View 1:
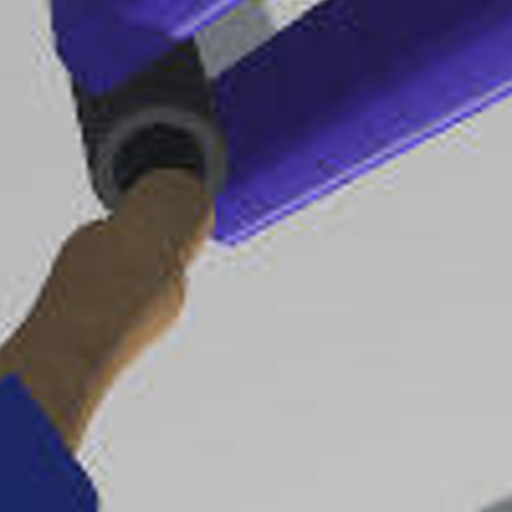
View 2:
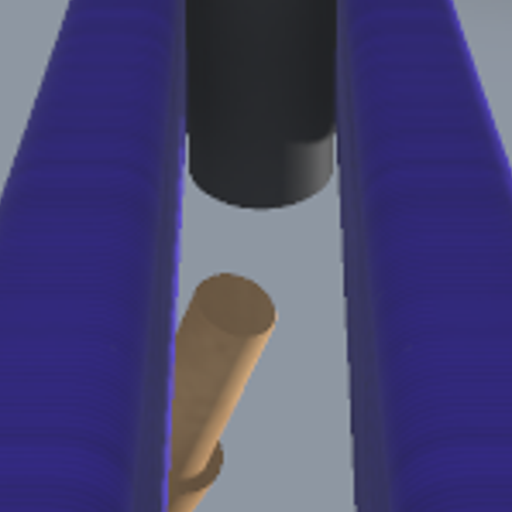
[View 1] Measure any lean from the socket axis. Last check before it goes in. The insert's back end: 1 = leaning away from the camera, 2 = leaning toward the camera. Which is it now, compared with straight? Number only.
2
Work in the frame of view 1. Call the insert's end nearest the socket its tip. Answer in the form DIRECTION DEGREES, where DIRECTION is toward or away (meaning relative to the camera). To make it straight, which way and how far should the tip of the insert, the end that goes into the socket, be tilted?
toward 14
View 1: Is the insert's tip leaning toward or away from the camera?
It's leaning away from the camera.
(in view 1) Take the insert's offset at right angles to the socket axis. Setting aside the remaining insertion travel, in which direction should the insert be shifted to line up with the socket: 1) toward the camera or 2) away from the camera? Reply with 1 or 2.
2
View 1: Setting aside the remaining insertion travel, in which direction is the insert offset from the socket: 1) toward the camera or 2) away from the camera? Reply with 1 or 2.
1
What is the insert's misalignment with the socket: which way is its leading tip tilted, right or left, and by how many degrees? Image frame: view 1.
Right, 15 degrees
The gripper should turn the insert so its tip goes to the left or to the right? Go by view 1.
So the tip goes to the left.
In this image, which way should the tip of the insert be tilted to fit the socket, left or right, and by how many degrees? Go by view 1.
Left, 15 degrees
